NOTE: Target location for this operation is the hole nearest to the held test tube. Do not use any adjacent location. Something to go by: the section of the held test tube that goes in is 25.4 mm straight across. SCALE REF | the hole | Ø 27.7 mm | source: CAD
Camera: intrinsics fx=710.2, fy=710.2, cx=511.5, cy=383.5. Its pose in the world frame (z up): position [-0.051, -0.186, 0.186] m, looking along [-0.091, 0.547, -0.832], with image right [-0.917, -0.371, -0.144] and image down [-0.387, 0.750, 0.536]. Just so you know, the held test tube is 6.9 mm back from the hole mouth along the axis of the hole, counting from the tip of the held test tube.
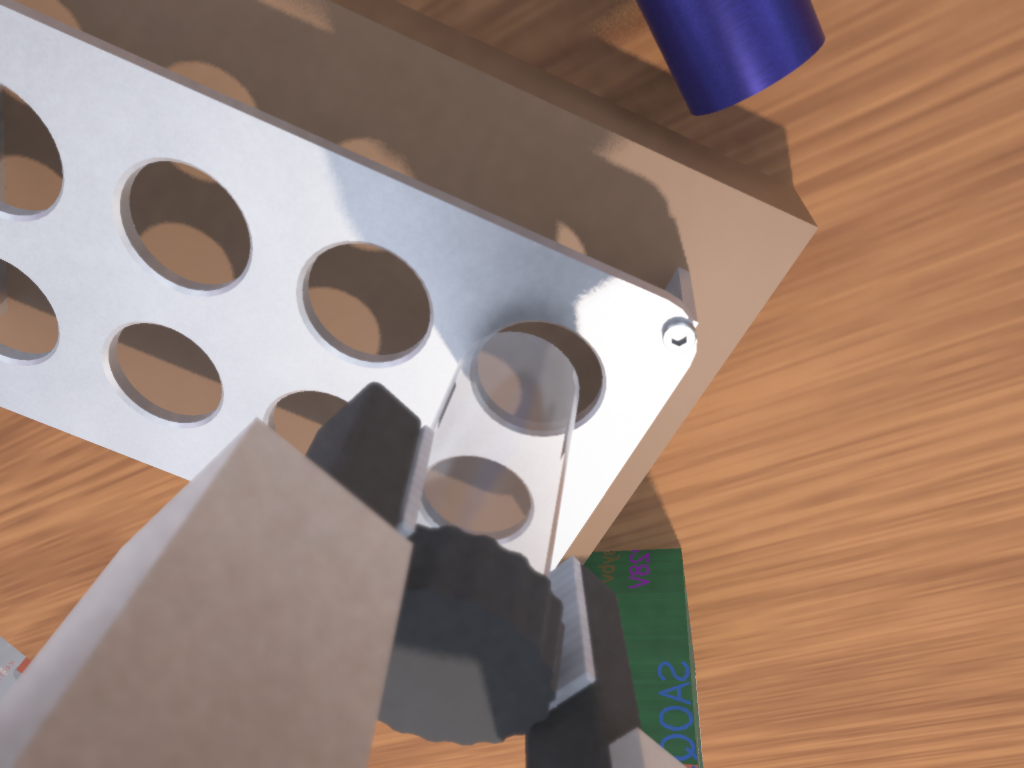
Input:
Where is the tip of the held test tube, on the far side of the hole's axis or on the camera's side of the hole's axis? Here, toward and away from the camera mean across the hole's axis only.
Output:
Camera's side
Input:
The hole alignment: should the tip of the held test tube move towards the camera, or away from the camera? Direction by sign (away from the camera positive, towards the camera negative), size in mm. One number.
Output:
2.7
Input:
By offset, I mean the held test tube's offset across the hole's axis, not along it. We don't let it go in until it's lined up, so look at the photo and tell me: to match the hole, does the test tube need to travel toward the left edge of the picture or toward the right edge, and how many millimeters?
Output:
Toward the right edge, 4.0 mm
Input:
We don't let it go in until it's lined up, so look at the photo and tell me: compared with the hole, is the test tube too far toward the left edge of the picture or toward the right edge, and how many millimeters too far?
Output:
Toward the left edge, 4.0 mm
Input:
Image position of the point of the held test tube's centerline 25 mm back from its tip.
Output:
(494, 461)
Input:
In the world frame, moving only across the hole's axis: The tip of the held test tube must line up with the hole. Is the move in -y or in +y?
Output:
+y
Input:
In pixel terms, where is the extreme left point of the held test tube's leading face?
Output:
(463, 370)
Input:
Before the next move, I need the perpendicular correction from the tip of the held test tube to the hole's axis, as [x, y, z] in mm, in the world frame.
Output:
[-4.4, 1.9, 0.0]
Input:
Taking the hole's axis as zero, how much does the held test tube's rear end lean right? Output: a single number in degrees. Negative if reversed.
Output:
-1
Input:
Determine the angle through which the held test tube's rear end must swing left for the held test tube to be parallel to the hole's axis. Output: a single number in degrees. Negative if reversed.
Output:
-1
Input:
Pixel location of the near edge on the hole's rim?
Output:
(551, 325)
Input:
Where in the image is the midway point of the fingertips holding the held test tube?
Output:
(475, 519)
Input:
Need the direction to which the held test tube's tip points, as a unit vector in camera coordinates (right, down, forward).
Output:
[0.17, -0.54, 0.82]
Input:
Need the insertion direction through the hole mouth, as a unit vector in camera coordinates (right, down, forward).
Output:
[0.14, -0.54, 0.83]
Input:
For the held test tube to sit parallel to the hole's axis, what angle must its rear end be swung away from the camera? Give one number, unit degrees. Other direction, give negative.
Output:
-1
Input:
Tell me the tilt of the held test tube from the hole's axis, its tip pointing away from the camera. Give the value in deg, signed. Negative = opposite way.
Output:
-1
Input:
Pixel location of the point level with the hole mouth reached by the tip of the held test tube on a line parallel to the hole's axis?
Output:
(521, 366)
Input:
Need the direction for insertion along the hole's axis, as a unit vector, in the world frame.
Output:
[0.00, 0.00, -1.00]
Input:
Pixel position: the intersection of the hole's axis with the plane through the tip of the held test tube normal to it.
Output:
(533, 399)
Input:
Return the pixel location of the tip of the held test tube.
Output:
(517, 384)
